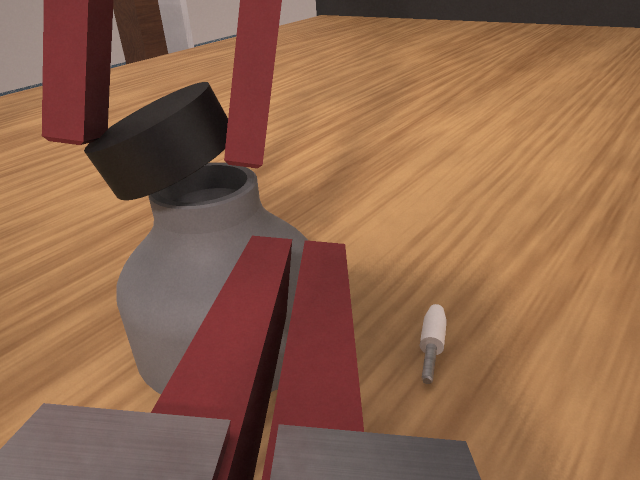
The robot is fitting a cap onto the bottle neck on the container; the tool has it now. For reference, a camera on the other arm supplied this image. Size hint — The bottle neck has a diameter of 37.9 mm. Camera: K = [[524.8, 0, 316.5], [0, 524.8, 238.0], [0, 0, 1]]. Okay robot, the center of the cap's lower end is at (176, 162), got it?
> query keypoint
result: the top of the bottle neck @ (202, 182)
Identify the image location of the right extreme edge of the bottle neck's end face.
(253, 173)
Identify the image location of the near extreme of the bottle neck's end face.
(208, 204)
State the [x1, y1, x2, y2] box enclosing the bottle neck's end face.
[149, 162, 254, 205]
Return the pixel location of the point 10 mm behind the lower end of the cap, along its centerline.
(158, 134)
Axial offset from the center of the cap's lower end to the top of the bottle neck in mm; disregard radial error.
14 mm
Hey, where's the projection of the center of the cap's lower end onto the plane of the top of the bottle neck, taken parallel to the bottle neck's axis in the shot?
(184, 201)
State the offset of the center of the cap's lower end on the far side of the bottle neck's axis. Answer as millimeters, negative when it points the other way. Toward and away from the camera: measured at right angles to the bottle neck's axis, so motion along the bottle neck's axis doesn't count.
-13
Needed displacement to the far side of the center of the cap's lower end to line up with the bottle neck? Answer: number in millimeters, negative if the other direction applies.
13
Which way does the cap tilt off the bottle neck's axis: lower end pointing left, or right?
Right
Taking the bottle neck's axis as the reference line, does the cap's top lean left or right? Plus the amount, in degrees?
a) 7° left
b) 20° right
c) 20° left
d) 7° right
c
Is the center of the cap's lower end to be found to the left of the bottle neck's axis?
Yes
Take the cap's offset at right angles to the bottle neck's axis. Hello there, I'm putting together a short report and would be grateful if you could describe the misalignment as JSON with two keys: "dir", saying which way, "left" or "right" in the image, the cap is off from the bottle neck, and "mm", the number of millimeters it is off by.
{"dir": "left", "mm": 7}
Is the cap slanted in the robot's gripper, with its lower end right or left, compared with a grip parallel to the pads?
Right
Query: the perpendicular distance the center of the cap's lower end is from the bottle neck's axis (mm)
15
